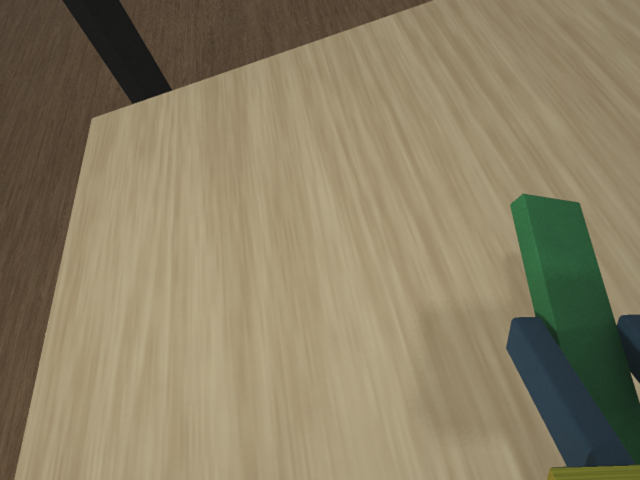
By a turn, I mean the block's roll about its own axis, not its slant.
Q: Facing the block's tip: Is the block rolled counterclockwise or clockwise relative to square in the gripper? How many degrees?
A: Counterclockwise, 16°
